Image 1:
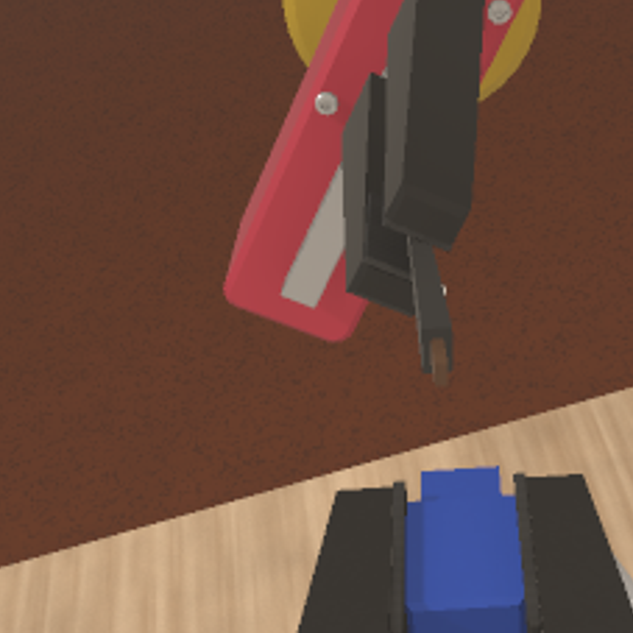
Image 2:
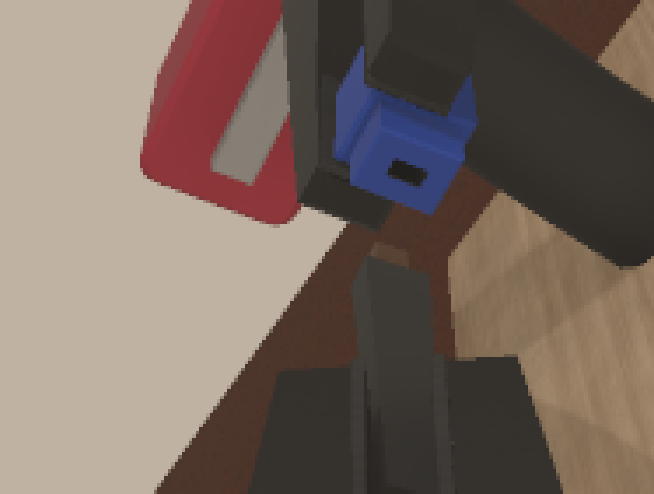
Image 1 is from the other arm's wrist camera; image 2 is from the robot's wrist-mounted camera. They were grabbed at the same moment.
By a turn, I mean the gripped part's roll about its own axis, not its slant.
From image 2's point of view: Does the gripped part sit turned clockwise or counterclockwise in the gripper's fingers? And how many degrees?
Clockwise, 26 degrees

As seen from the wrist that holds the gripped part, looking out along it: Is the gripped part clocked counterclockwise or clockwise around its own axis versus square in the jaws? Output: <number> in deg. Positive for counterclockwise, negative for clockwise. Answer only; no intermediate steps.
-26
